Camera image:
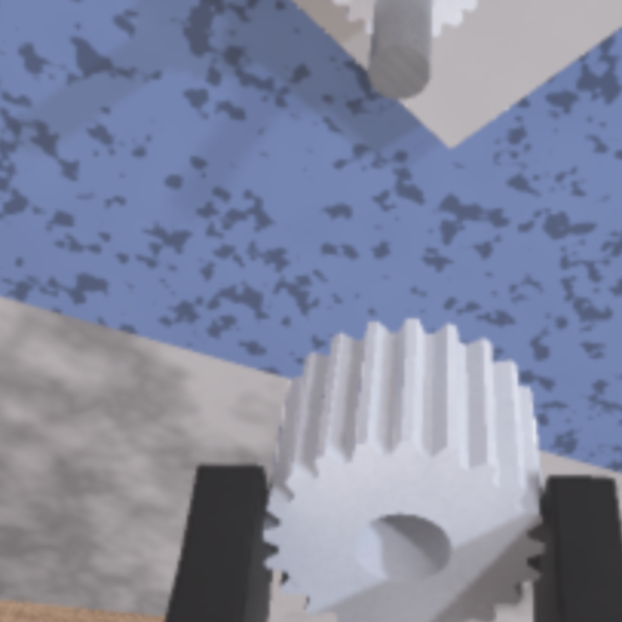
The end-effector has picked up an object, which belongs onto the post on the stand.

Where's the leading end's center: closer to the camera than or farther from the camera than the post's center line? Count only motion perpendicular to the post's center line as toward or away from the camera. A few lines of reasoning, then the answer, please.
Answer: Leading end at (408, 422), post at (399, 72)
Gap along the axis ≈ 69.5 mm
Pushed straight on, it lands at (422, 81)
Its miss has a component of 7.5 px farther from the camera
Scale that way ≈ 5.56 px/mm
Offset = 7.5 / 5.56 = 1.3 mm
Answer: farther
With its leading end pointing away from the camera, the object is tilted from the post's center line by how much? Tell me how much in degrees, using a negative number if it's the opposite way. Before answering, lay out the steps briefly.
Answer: If it were straight, the object would be seen about 50° from end-on
It's seen about 40° from end-on
Its back end leans 50 - 40 = 10° closer to the camera, so its leading end points farther from the camera
Answer: 10
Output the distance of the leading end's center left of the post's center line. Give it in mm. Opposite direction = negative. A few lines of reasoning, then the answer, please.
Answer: Leading end at (408, 422), post at (399, 72)
Gap along the axis ≈ 69.5 mm
Pushed straight on, it lands at (422, 81)
Its miss has a component of 23.1 px right
Scale that way ≈ 6.38 px/mm
Offset = 23.1 / 6.38 = 3.6 mm
Answer: -3.6
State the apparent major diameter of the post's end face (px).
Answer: 62
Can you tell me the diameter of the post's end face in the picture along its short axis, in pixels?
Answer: 54
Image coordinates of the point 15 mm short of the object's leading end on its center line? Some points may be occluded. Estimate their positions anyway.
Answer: (404, 512)
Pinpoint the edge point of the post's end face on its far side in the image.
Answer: (398, 99)
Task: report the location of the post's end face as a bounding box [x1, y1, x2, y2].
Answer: [368, 44, 430, 99]
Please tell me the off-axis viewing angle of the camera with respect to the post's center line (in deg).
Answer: 33
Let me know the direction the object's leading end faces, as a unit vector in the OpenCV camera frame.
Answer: [0.05, -0.63, 0.77]
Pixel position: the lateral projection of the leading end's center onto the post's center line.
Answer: (377, 413)
